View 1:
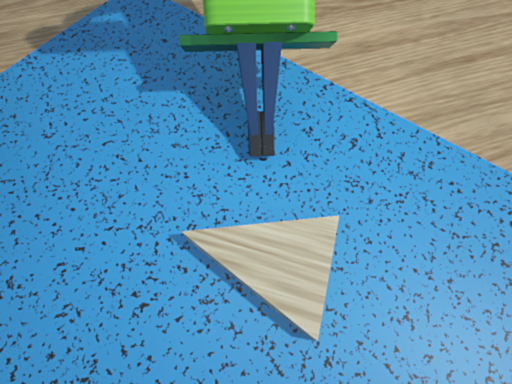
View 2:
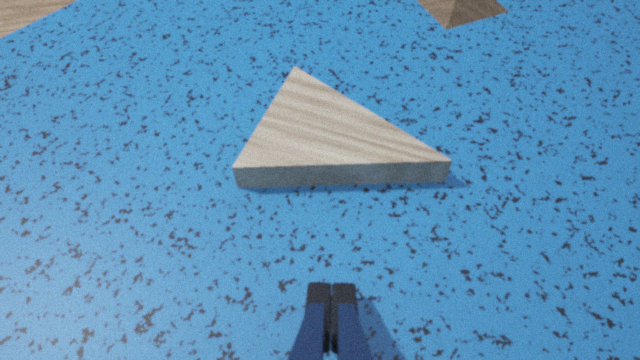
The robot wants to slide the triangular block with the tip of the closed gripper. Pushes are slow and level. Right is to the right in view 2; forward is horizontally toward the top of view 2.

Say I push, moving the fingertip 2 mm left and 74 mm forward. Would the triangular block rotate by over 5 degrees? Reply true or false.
false

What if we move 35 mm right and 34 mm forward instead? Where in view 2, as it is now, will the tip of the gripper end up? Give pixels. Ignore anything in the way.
(420, 208)
